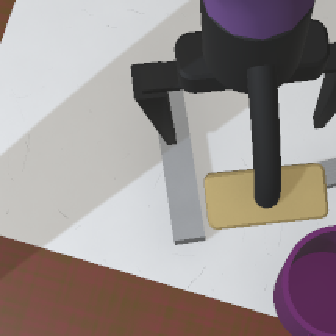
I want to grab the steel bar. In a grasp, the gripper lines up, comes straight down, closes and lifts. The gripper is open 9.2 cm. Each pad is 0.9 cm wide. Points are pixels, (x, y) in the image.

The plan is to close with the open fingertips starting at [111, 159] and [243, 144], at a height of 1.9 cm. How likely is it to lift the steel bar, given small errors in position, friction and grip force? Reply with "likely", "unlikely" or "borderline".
borderline
